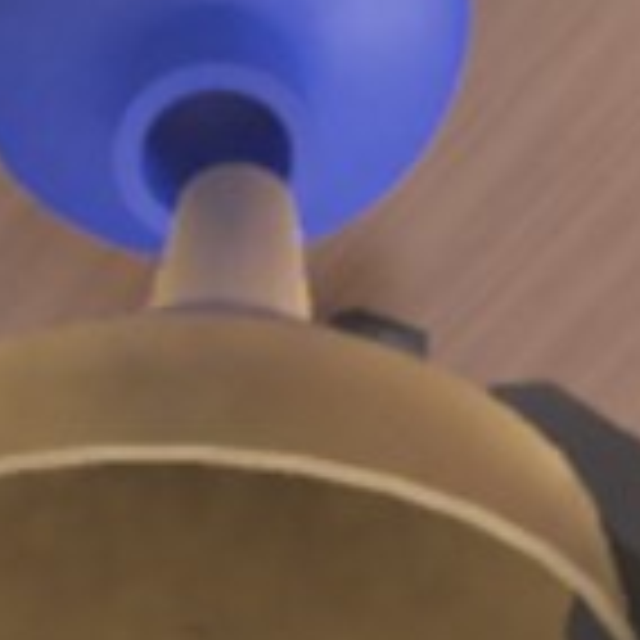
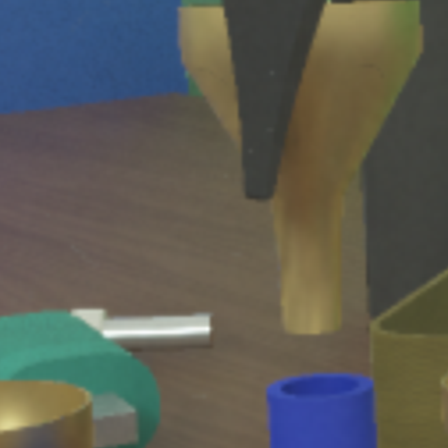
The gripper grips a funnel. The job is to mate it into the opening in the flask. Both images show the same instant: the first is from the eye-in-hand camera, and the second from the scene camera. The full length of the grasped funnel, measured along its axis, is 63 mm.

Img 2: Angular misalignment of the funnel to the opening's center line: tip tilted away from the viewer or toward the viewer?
Toward
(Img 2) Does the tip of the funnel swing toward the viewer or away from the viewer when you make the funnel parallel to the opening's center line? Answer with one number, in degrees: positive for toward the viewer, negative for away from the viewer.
-4.0
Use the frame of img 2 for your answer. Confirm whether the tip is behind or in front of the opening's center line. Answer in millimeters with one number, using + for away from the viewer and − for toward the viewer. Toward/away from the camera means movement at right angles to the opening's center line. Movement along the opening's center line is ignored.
-1
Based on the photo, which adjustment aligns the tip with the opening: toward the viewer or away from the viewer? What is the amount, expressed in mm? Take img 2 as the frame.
1 mm away
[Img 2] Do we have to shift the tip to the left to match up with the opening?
No
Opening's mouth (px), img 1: (216, 159)
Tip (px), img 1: (236, 216)
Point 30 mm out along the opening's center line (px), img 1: (225, 317)
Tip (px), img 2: (312, 329)
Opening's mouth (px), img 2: (320, 386)
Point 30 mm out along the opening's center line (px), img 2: (310, 237)
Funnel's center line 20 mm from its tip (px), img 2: (308, 228)
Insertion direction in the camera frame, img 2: [0.05, 0.97, 0.22]
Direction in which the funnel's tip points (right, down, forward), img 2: [0.03, 0.99, 0.15]
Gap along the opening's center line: 12 mm
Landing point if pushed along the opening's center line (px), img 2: (315, 388)
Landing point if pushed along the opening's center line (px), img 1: (232, 162)
